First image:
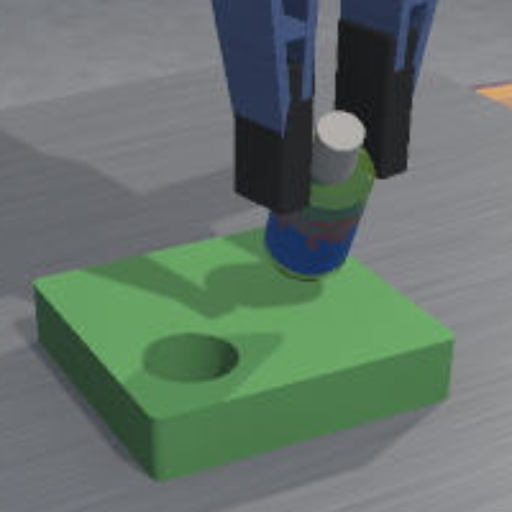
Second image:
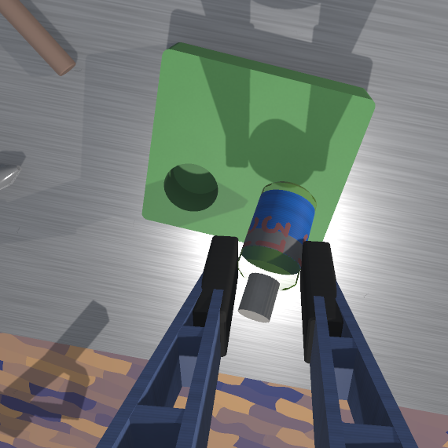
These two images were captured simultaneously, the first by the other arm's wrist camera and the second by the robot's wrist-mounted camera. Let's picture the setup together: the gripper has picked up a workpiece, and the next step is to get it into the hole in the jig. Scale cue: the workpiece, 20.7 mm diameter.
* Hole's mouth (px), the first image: [189, 357]
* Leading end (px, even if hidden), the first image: [304, 249]
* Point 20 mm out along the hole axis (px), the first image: [188, 279]
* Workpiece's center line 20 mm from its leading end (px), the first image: [319, 201]
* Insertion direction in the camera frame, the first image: [0.02, 0.82, 0.57]
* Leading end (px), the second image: [290, 194]
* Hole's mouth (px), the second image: [190, 188]
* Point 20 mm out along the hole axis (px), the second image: [179, 214]
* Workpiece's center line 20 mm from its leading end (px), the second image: [275, 242]
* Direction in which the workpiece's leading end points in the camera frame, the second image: [0.31, -0.78, 0.54]
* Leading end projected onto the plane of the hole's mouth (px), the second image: [289, 179]
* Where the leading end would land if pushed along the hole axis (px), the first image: [302, 294]

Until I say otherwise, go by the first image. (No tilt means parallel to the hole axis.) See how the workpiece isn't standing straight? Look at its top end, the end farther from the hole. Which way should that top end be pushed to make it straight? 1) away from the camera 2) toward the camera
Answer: 1

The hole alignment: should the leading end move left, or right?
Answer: Left

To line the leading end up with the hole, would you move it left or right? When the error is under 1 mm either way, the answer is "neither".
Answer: Left

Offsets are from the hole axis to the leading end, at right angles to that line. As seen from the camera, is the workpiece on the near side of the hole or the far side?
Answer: far

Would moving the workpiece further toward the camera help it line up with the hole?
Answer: Yes

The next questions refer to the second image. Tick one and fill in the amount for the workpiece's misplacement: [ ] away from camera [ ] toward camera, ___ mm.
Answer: Toward camera, 13.5 mm

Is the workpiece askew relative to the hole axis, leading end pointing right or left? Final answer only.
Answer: Right

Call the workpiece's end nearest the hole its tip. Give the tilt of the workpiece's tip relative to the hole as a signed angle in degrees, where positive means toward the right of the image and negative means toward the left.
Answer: +8°
